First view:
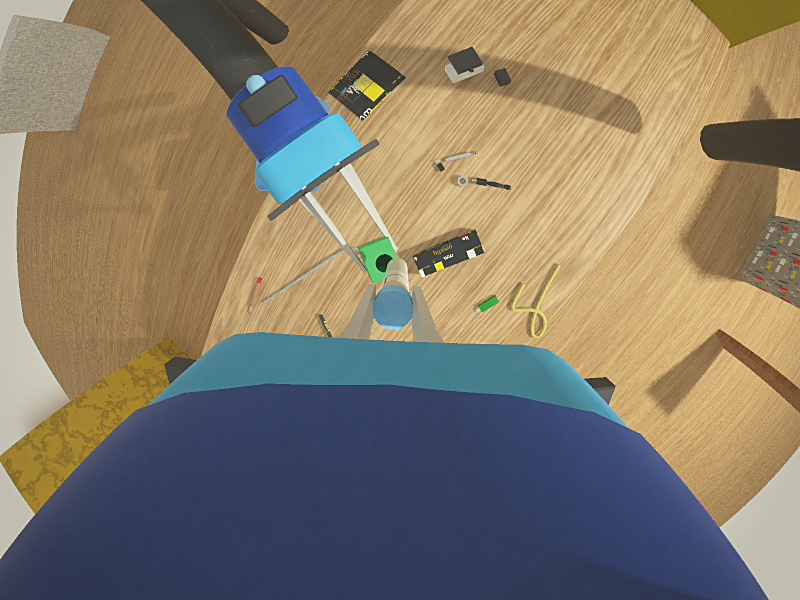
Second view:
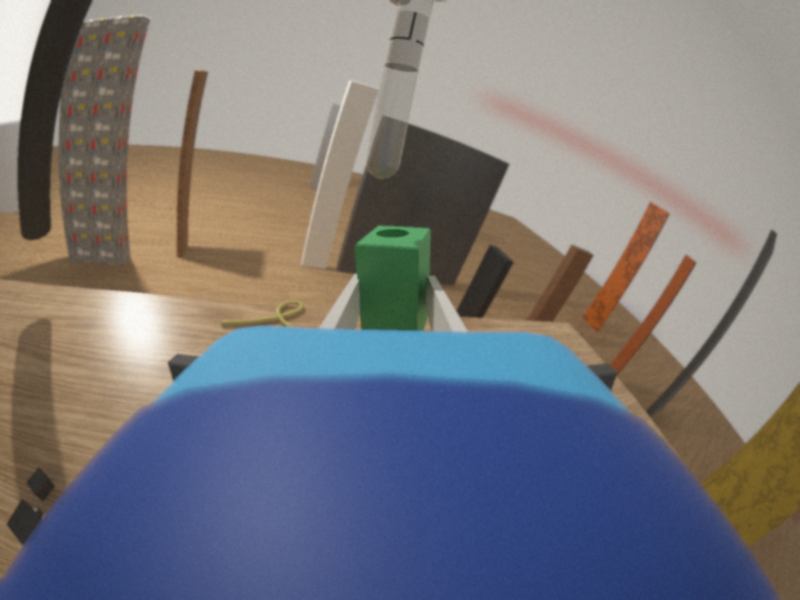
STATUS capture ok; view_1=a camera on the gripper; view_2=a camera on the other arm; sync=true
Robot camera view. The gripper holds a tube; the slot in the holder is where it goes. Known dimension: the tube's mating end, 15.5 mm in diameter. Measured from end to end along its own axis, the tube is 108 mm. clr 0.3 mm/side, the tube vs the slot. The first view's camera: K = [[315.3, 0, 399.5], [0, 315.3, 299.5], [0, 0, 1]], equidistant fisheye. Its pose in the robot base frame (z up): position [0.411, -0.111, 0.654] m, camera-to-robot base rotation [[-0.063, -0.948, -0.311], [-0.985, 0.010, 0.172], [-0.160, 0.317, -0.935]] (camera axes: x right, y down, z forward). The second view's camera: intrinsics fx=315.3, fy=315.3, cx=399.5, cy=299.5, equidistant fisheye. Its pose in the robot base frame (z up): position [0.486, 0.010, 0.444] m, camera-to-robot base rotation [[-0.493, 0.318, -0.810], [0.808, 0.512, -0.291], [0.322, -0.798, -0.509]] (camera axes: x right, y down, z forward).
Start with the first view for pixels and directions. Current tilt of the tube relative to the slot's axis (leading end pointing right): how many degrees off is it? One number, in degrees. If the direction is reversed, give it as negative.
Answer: 10

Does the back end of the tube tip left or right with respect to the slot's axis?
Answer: Left

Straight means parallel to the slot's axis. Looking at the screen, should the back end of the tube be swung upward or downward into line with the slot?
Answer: upward

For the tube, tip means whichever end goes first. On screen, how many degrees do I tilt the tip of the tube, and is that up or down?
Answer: 5°, down

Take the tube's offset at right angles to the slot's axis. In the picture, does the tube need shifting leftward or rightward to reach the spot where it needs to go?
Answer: It needs shifting leftward.
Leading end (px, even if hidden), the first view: [397, 266]
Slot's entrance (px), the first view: [384, 263]
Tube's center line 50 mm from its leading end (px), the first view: [395, 280]
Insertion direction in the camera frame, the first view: [-0.17, -0.21, 0.96]
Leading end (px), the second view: [380, 177]
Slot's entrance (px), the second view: [392, 233]
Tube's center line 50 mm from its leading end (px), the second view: [399, 74]
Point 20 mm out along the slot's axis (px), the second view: [392, 191]
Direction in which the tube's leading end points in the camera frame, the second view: [-0.18, 0.86, 0.48]
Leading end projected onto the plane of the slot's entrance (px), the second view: [381, 231]
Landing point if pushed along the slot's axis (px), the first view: [392, 263]

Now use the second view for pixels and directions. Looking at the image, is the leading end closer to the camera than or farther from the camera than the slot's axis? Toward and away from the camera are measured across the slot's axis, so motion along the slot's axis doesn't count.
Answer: Farther

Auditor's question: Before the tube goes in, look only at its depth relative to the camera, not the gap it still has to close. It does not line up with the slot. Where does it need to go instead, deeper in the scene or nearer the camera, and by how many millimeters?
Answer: Nearer the camera, 4 mm
